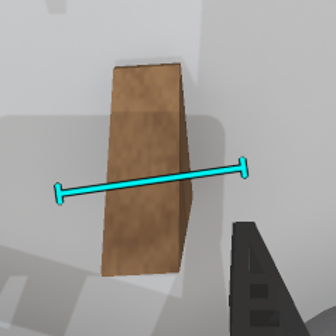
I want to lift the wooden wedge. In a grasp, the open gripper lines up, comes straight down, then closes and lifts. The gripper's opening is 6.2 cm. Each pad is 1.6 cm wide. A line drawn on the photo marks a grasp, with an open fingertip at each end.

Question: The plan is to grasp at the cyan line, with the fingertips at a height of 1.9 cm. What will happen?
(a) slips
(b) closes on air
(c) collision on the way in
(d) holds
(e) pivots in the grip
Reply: d
